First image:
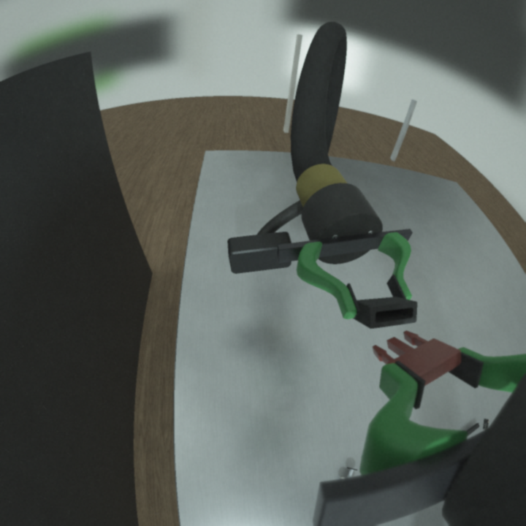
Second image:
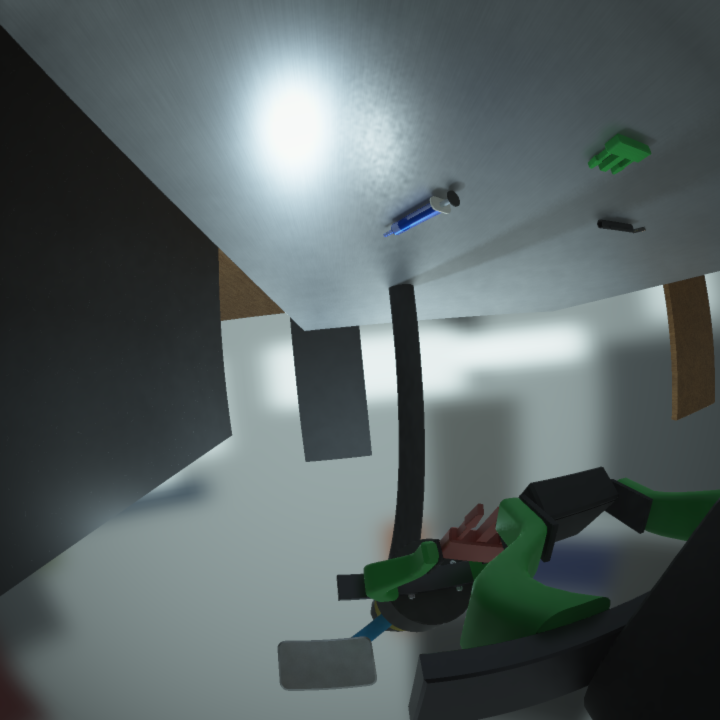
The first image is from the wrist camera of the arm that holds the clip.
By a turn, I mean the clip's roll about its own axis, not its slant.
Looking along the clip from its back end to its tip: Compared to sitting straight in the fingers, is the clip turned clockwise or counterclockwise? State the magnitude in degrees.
counterclockwise, 17°
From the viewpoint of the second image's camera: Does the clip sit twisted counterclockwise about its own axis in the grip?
no
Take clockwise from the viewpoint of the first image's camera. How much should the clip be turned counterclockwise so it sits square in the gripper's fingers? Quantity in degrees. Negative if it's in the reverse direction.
-17
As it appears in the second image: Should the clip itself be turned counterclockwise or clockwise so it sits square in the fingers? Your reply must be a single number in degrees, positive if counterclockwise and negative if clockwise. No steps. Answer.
17
